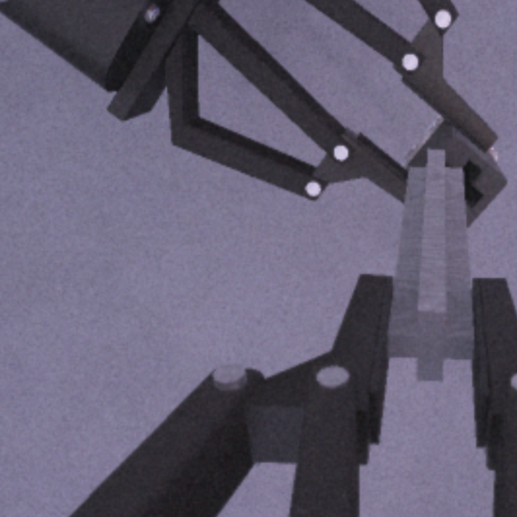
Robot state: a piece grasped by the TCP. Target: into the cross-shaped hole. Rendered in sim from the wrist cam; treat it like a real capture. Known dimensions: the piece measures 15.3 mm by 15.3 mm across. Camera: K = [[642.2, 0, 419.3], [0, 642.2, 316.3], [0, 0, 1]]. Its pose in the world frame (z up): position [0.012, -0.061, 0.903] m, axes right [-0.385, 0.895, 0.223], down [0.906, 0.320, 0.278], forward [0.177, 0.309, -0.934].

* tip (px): (435, 175)
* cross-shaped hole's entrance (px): (458, 186)
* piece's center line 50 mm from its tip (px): (433, 256)
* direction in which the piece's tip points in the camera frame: [0.03, -0.55, 0.84]
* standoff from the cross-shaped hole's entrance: 0.0080 m
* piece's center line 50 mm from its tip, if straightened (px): (451, 236)
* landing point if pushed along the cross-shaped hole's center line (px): (433, 168)
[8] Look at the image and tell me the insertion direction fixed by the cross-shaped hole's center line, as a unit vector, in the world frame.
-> [-0.25, 0.08, -0.97]
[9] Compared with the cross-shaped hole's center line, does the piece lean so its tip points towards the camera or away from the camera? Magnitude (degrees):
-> towards, 4 deg
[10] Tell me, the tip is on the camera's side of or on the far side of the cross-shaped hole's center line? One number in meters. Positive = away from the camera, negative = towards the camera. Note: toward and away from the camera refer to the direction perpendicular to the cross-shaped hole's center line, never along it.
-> -0.0079
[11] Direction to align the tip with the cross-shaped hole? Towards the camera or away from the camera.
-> away
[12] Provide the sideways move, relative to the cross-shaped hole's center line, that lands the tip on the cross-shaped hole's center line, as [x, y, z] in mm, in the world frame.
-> [2.1, 9.4, 0.3]
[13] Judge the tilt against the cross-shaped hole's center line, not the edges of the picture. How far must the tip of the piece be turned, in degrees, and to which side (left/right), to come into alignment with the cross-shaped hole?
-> 6 degrees, left
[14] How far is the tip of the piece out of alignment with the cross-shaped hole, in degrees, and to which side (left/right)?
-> 6 degrees, right
